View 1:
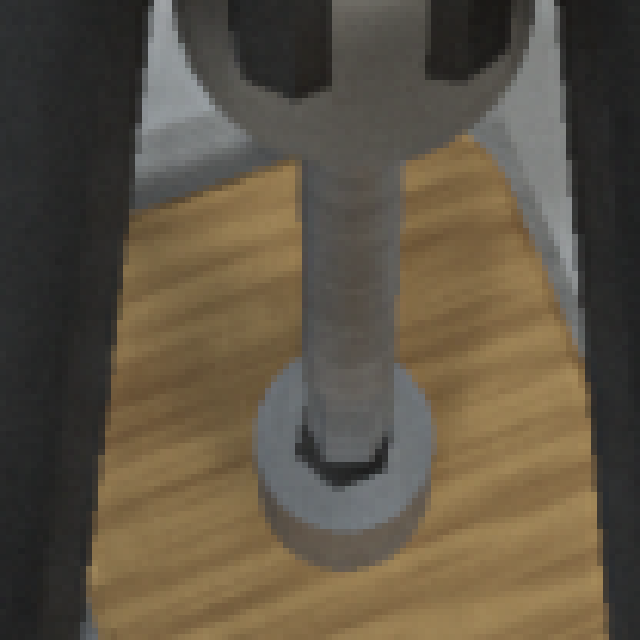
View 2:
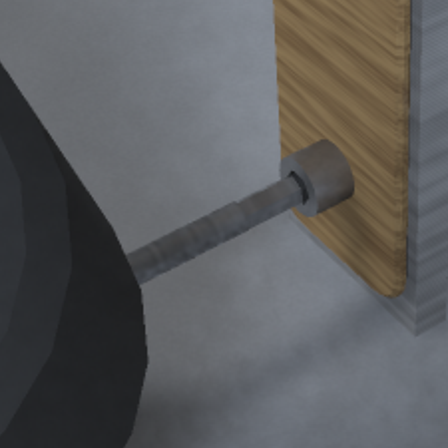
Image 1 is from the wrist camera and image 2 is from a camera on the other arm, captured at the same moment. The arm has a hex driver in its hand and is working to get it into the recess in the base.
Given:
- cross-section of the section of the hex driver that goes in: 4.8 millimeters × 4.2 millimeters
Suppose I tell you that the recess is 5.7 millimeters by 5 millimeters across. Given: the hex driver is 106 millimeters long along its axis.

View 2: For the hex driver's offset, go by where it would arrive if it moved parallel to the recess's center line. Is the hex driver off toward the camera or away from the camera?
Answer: away from the camera
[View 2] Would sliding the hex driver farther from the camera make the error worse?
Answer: Yes
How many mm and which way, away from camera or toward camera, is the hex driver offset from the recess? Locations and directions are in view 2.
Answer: 1 mm away from the camera.
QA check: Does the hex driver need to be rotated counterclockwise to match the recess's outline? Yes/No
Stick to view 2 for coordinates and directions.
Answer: Yes
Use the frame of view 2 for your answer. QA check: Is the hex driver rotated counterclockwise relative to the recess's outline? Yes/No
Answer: No
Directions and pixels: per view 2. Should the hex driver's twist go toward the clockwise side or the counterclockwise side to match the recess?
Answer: counterclockwise
